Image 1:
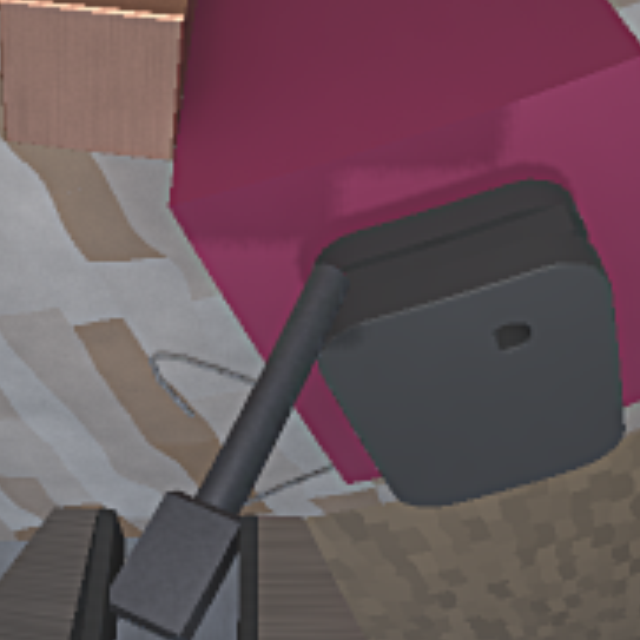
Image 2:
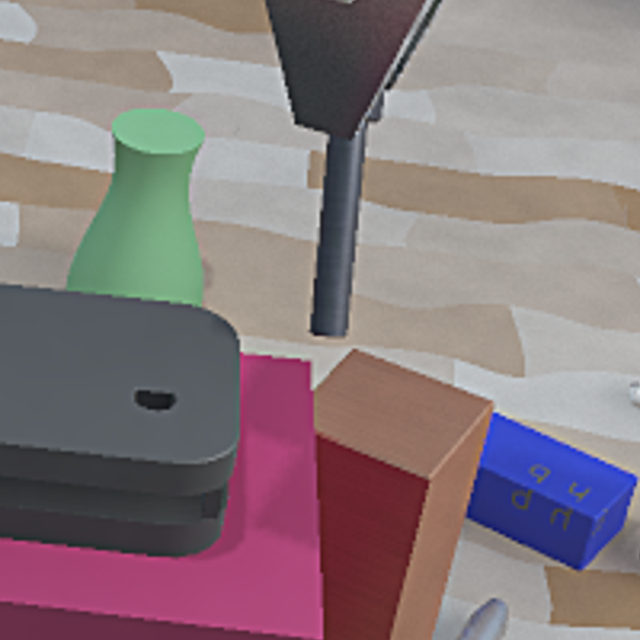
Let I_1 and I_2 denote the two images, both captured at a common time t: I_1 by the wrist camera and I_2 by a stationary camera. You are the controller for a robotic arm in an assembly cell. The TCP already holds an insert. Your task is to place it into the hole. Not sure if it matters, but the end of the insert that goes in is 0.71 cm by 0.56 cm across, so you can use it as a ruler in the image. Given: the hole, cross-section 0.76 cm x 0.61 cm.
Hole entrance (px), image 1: [510, 337]
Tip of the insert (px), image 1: [328, 275]
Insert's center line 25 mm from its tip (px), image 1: [259, 417]
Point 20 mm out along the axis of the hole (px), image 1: [536, 430]
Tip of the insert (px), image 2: [328, 335]
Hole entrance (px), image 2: [154, 397]
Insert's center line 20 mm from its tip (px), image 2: [338, 229]
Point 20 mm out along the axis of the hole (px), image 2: [169, 306]
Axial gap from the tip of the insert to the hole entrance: 2.4 mm
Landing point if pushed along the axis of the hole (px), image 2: [326, 345]
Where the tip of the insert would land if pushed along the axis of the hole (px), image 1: [327, 263]
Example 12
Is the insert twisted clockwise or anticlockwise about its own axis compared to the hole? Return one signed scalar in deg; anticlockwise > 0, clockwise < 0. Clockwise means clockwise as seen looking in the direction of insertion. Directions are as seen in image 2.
-20.5
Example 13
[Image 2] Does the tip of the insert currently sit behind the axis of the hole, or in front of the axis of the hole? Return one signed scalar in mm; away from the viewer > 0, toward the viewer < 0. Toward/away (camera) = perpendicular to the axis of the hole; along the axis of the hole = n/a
26.5
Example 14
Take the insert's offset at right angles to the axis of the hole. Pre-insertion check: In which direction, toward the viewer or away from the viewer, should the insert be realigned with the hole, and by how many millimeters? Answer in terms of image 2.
Toward the viewer, 26.5 mm
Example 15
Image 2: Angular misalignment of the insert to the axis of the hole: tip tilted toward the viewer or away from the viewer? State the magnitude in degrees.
27.0° toward
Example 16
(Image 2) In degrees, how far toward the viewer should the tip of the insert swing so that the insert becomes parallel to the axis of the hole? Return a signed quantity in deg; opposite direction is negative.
-27.0
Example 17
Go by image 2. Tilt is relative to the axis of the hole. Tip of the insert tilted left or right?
Right
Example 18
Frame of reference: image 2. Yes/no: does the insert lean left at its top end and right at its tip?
yes
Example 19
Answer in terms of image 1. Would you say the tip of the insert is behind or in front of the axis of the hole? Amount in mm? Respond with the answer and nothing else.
29.3 mm in front
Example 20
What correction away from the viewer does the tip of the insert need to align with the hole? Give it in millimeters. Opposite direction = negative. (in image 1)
29.3
